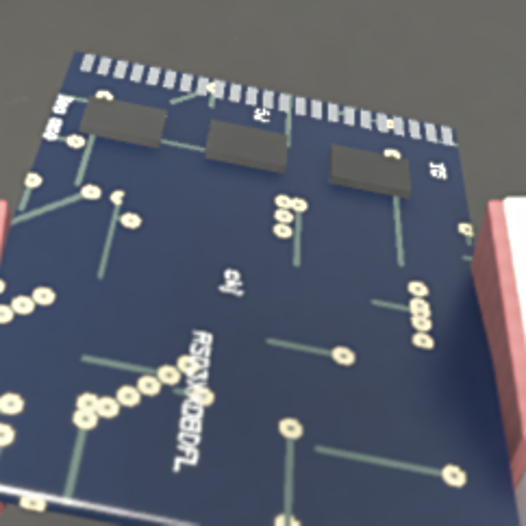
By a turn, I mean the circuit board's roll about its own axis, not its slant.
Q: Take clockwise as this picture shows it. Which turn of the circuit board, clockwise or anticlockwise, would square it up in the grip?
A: Anticlockwise
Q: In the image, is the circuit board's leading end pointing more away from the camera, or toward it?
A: Away
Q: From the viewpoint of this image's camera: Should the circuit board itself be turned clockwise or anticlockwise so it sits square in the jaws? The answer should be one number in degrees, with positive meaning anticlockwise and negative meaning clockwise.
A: 11.3
